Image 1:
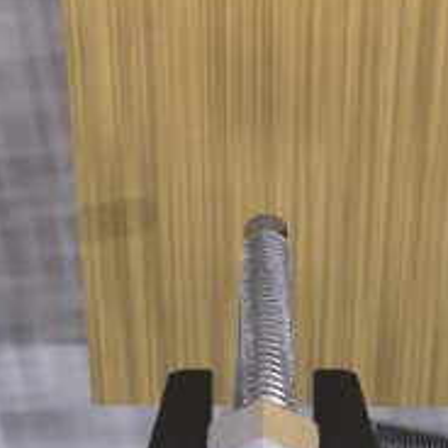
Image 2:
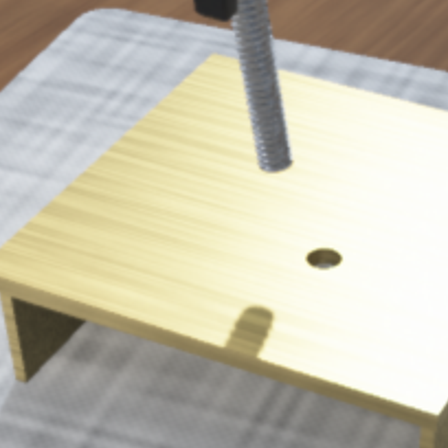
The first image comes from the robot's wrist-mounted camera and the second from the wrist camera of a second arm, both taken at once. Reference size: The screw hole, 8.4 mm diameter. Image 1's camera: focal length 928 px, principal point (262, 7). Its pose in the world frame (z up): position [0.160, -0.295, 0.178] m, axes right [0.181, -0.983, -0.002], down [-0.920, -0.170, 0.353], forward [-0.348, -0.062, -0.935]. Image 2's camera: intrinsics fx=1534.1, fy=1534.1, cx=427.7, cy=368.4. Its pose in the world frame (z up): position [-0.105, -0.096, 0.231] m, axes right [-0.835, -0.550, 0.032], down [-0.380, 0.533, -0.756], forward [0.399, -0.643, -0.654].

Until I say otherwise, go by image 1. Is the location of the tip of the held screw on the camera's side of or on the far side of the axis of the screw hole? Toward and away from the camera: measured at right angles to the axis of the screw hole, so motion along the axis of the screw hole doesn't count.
camera's side

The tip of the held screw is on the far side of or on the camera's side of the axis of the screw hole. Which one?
camera's side

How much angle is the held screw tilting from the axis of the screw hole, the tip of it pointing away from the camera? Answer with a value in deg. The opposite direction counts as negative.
+8

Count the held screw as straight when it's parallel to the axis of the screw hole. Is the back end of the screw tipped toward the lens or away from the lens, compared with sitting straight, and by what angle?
Toward the lens, 8°

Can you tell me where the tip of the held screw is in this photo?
(266, 250)

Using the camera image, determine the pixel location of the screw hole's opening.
(266, 232)

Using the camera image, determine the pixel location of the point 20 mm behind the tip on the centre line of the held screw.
(265, 316)

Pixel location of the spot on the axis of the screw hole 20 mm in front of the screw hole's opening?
(266, 299)

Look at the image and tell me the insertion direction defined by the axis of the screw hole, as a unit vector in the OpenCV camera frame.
[0.00, -0.35, 0.94]

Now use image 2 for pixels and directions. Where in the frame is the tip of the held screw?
(276, 164)

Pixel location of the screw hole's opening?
(324, 258)

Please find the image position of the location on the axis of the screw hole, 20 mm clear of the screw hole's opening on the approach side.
(323, 182)

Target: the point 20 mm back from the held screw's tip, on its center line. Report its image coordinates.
(261, 80)

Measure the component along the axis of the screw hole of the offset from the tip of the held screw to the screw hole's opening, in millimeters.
21

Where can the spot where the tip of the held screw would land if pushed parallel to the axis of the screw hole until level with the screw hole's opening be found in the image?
(279, 245)

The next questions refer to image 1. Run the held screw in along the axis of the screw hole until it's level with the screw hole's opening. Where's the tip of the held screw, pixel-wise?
(266, 182)
